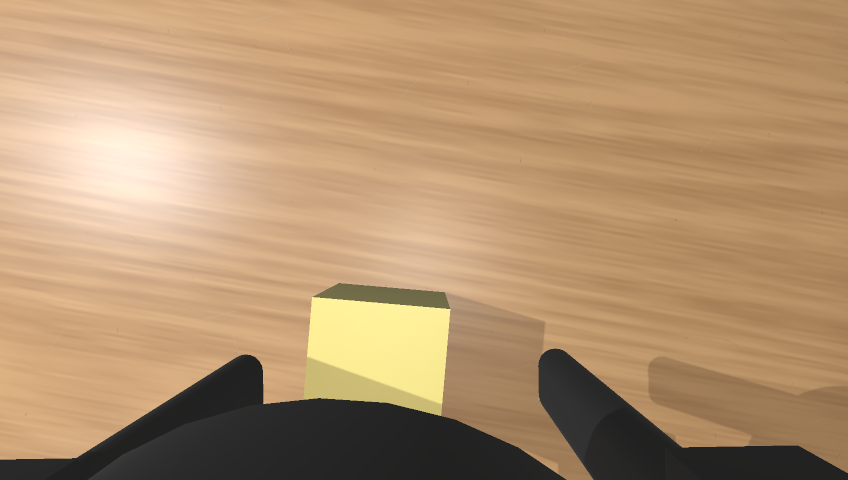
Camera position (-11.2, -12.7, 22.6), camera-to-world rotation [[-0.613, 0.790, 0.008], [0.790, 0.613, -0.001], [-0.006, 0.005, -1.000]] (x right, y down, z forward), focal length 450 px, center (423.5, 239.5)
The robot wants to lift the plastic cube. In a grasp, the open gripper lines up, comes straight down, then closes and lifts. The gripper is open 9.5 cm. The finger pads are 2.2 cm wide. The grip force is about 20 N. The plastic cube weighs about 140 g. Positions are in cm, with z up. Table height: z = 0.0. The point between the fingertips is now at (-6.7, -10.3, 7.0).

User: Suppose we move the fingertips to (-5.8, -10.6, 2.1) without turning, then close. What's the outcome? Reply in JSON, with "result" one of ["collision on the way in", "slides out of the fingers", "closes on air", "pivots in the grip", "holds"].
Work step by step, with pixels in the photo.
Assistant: Open fingertips: (285, 360) and (492, 356)
Their height above the table: 2.1 cm
Way in: clear.
The fingers overlap it by 3.3 cm from their tips.
Width at the pads: 5.3 cm
Once gripped, the pads press on it about 5° from head-on.
Weight: about 140 g
Center of mass: (382, 354), 0.4 cm horizontally from the middle of where it's gripped
The pads can hold that.
Answer: {"result": "holds"}

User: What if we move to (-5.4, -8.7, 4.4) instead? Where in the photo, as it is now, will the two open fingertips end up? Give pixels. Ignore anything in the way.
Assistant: (297, 413) and (532, 409)
